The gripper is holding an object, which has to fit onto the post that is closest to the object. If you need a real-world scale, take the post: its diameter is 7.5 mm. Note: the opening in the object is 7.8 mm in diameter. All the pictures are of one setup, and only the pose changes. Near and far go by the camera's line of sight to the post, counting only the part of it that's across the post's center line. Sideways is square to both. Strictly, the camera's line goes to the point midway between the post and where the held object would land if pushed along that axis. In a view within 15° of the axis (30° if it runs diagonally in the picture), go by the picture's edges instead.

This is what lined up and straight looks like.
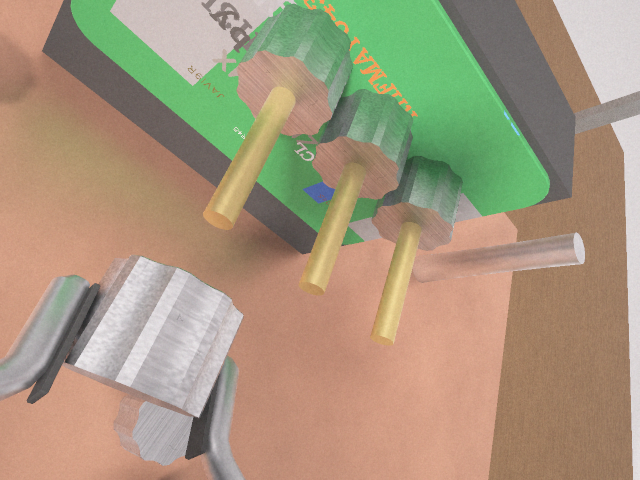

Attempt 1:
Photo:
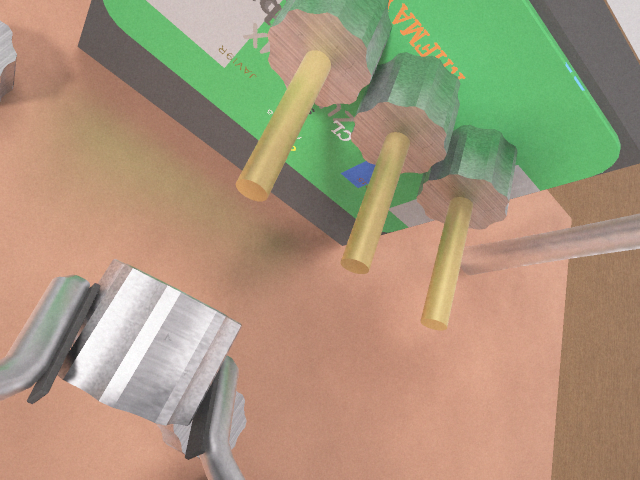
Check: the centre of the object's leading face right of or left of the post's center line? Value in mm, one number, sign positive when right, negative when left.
-3

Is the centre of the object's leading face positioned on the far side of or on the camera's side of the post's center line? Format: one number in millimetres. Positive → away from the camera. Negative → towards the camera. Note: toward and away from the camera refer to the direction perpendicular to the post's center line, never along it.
9

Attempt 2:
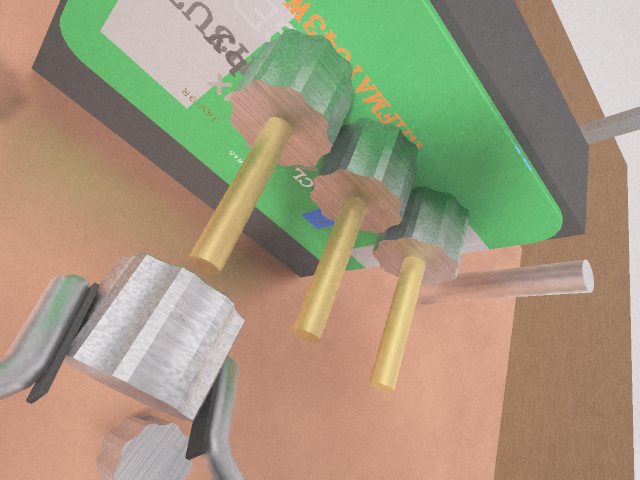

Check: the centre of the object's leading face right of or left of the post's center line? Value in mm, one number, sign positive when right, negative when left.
-1

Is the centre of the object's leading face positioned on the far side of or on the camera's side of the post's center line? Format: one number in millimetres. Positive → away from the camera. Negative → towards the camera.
4

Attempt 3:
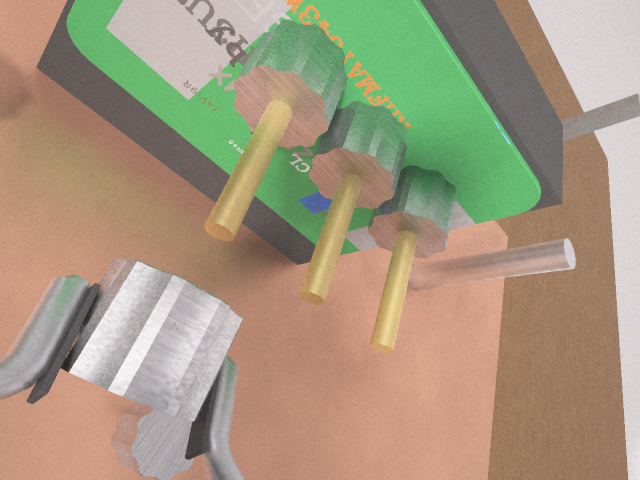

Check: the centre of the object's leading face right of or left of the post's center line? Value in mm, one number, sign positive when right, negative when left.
-2

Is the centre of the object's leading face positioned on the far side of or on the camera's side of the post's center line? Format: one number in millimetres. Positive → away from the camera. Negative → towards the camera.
-2

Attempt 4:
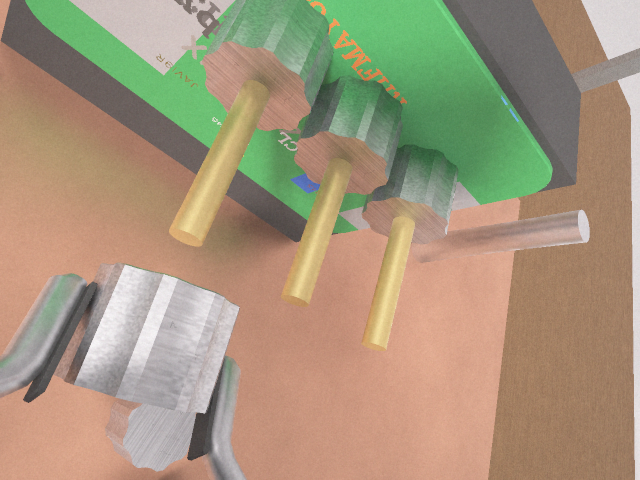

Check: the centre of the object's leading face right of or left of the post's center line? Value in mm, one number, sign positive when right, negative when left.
2

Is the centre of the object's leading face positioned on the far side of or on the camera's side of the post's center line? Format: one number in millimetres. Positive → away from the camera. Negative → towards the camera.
2

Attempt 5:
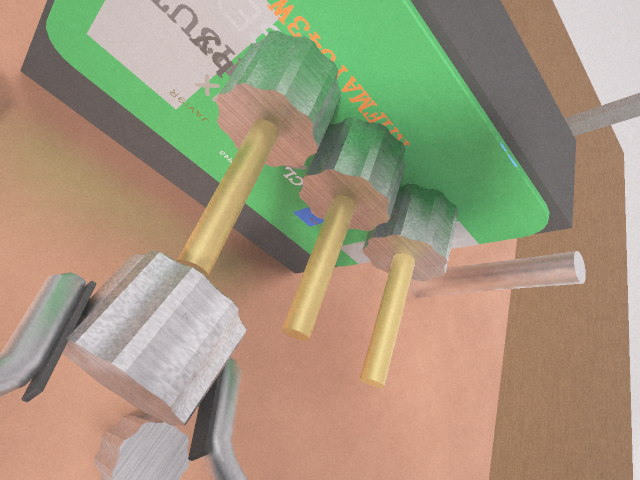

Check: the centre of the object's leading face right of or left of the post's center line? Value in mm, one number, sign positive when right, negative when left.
2

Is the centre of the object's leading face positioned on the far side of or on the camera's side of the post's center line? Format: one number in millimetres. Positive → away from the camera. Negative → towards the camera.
2

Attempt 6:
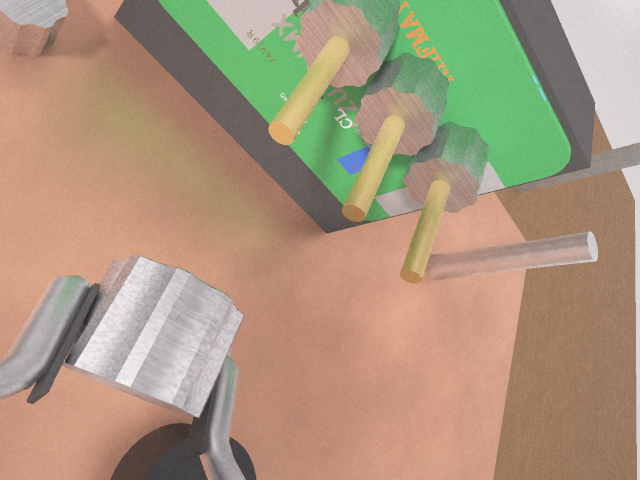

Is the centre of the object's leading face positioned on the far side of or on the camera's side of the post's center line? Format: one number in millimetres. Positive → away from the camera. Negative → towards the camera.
3

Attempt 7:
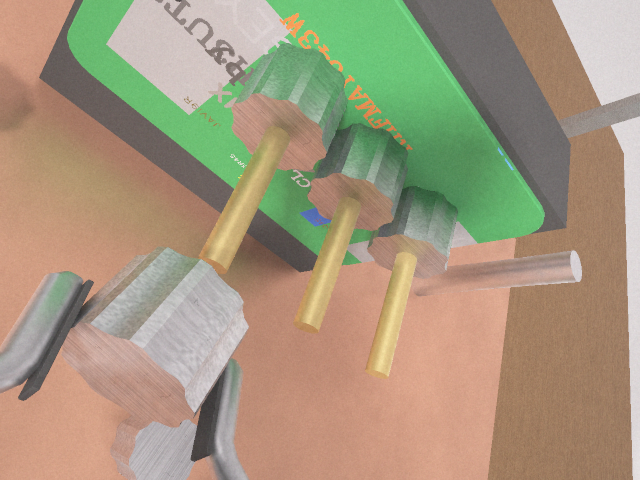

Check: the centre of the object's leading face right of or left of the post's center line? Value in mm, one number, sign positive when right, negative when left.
-1

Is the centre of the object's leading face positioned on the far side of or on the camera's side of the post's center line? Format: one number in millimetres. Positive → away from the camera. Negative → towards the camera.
-2
